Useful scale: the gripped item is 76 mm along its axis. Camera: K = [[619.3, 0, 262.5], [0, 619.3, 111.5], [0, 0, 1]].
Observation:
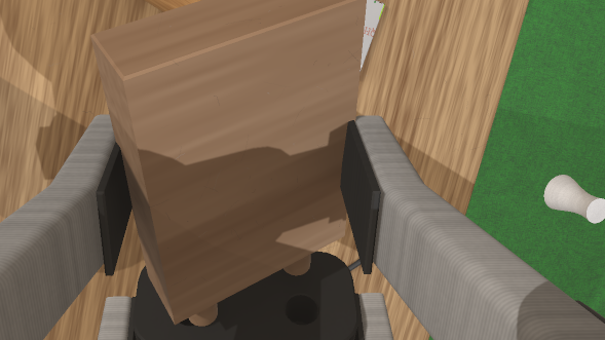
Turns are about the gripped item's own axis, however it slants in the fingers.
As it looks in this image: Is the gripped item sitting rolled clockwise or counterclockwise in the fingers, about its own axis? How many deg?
29° counterclockwise
